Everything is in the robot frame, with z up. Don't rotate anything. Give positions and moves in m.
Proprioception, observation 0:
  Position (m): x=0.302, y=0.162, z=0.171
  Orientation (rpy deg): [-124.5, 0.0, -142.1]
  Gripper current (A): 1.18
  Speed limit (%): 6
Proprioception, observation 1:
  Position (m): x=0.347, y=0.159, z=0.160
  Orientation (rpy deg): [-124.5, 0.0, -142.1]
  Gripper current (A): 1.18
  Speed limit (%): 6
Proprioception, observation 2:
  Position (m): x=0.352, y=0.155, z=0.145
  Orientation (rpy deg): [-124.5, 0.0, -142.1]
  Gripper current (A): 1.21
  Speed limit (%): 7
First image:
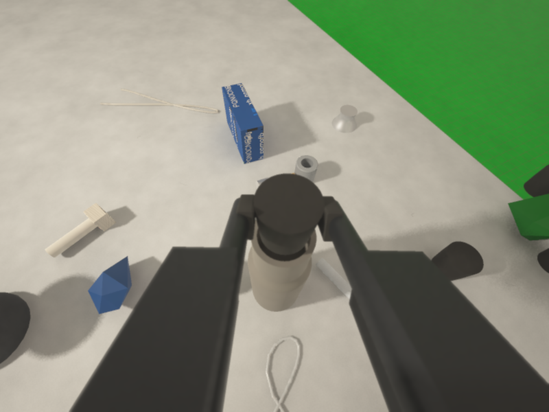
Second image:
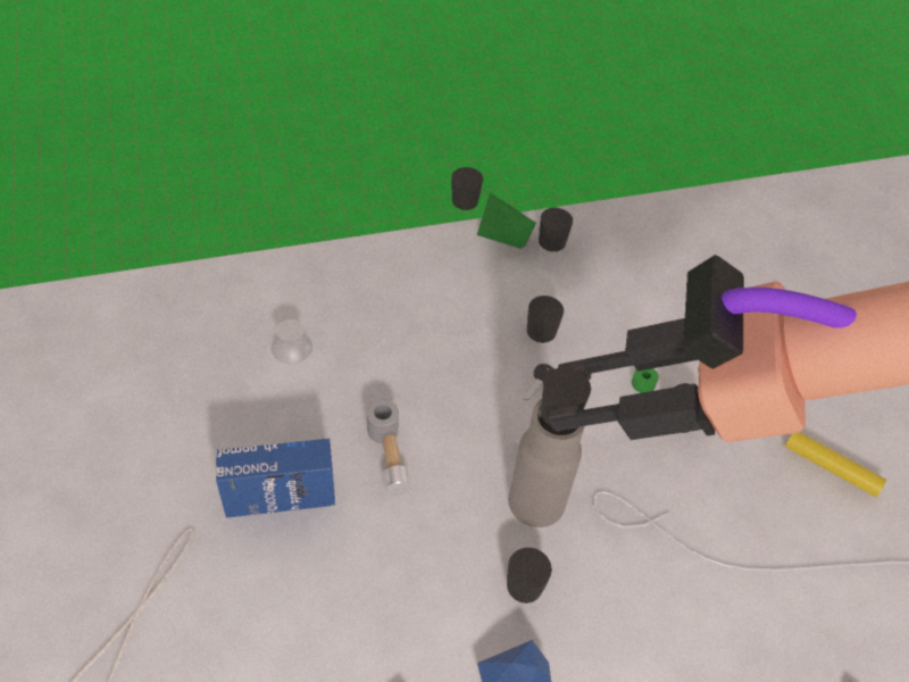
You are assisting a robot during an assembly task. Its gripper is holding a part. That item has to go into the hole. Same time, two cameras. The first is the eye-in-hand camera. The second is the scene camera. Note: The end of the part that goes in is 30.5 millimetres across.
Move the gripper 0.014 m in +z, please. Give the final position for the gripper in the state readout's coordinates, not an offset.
x=0.352, y=0.155, z=0.159
